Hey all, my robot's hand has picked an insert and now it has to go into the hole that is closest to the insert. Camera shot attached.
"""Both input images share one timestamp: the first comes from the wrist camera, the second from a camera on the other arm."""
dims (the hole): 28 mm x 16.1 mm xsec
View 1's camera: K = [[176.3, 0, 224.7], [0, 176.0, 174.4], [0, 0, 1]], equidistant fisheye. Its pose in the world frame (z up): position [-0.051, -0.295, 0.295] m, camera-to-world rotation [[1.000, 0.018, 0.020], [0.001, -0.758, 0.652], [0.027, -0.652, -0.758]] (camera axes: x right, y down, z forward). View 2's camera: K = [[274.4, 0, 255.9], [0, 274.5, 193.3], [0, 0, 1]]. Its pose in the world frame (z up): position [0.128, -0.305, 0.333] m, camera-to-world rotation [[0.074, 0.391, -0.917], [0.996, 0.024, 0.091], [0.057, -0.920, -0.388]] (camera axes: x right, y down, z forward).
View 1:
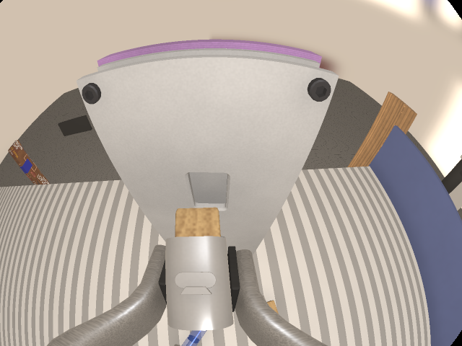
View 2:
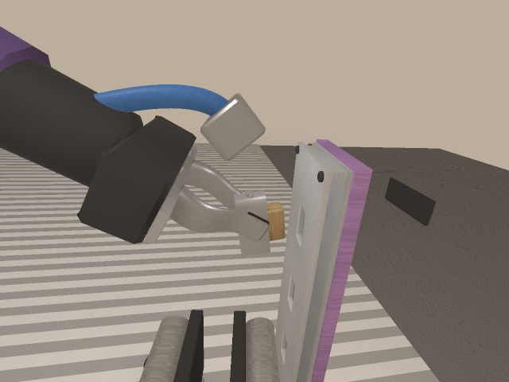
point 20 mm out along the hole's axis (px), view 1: [206, 236]
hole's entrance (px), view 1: [208, 194]
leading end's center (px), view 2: [282, 219]
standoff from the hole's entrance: 14.0 mm
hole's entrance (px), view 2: [300, 225]
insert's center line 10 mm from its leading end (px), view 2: [269, 221]
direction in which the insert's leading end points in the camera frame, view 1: [-0.08, -0.84, 0.53]
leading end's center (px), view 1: [199, 219]
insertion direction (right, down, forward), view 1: [0.00, -0.76, 0.65]
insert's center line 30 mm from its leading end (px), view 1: [203, 296]
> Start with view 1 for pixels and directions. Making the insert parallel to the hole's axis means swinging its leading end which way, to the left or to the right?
right
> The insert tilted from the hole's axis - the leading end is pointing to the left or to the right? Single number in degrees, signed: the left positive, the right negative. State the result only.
6
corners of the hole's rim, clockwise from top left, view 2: [300, 204], [305, 213], [300, 246], [296, 235]
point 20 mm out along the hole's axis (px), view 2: [274, 224]
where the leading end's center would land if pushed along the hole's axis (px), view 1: [201, 190]
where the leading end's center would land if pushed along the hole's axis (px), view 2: [299, 220]
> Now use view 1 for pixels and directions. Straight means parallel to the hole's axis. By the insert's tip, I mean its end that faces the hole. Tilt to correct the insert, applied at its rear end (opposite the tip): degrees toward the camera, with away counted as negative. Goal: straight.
8°
